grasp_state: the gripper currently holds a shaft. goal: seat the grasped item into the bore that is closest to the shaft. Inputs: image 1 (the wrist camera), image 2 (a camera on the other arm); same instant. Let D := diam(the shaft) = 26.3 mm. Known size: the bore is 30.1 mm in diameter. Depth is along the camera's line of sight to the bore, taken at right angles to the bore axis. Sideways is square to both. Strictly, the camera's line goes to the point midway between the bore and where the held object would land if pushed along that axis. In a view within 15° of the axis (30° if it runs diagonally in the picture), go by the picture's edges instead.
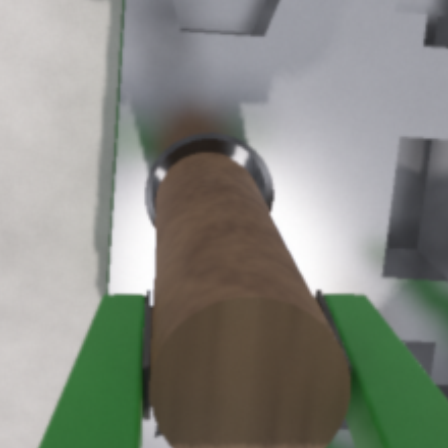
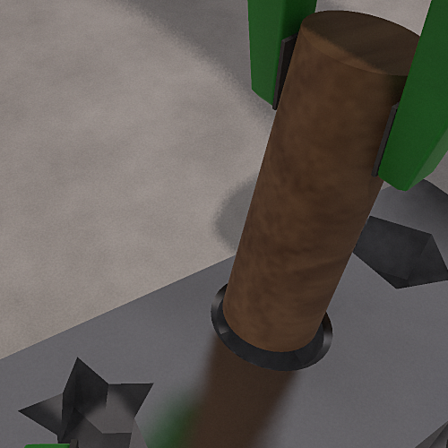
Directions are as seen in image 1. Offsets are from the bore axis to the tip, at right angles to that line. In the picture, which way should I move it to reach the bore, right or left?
right

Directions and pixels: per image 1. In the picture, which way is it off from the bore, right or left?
left
